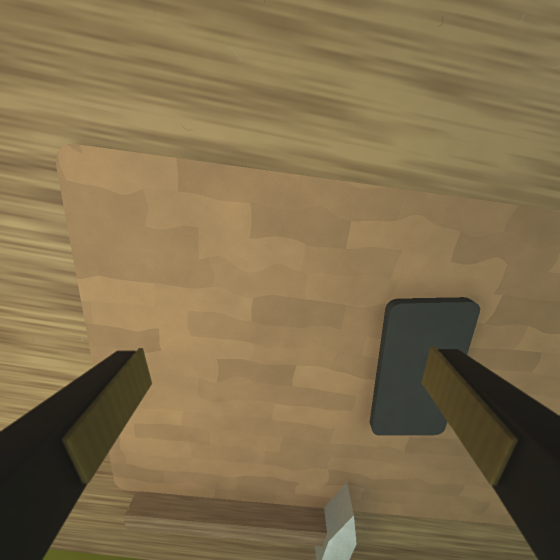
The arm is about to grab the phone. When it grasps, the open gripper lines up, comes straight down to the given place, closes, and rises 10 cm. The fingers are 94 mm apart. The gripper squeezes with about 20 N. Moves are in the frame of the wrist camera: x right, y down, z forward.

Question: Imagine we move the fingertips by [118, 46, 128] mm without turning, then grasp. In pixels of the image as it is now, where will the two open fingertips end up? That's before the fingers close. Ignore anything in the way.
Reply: [365, 369] and [478, 369]

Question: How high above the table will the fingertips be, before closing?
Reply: 5 mm

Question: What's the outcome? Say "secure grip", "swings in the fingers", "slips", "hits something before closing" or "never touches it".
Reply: secure grip

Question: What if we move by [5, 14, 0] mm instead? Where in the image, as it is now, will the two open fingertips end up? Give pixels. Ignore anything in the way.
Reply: [161, 406] and [439, 405]

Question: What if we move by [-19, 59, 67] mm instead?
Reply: [173, 426] and [329, 426]

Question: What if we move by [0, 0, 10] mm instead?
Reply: [161, 357] and [410, 356]

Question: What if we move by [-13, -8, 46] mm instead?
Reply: [168, 321] and [348, 320]

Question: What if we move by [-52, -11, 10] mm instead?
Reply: [26, 328] and [271, 326]

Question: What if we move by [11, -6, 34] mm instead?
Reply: [208, 328] and [407, 327]

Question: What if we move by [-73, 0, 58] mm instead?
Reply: [71, 331] and [236, 330]

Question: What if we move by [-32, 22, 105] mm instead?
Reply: [178, 348] and [303, 348]
